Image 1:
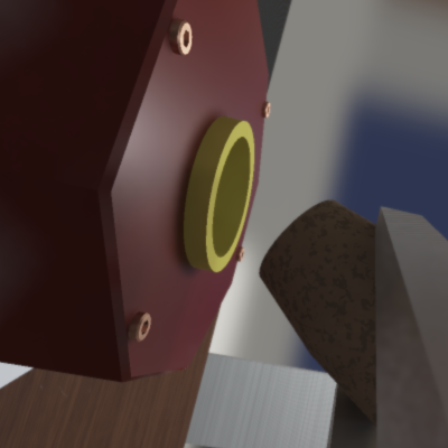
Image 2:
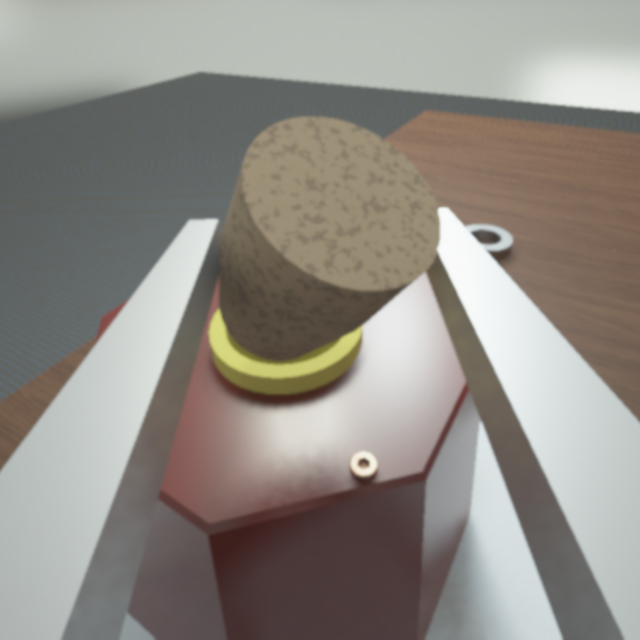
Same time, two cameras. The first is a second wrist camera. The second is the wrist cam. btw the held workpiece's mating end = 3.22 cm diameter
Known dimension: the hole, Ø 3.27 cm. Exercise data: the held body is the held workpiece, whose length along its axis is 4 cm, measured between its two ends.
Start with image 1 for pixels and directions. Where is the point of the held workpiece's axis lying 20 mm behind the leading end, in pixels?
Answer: (364, 300)
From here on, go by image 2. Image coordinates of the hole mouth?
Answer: (286, 320)
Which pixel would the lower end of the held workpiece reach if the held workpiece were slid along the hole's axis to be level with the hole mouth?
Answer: (282, 381)
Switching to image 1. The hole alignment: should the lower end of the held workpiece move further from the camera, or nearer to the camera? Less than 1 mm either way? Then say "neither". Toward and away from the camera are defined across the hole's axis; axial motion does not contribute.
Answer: further
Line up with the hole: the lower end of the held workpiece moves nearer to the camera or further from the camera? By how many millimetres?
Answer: further, 20.5 mm
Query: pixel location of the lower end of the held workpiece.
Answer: (300, 240)
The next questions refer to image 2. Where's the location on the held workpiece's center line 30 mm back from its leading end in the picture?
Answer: (325, 226)
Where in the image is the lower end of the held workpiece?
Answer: (275, 304)
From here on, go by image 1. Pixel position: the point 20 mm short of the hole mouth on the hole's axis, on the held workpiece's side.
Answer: (307, 214)
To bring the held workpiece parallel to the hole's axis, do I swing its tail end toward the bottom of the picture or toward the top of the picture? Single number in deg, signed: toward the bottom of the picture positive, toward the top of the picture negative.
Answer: -29
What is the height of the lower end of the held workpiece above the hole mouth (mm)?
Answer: 21.2 mm
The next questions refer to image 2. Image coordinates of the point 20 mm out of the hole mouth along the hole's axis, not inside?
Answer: (281, 256)
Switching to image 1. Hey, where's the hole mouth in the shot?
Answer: (233, 198)
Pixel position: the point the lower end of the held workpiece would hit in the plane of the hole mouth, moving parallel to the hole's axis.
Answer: (205, 220)
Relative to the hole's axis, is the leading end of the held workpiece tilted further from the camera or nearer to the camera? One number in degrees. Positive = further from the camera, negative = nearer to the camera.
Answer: +18
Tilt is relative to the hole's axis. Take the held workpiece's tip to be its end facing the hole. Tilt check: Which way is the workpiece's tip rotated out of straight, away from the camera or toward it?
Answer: The tip is rotated 18° away from the camera.
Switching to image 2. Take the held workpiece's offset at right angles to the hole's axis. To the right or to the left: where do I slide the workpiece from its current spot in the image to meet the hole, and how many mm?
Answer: To the right, 2.4 mm
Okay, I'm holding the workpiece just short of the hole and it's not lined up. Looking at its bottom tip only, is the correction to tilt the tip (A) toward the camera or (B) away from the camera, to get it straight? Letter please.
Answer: A
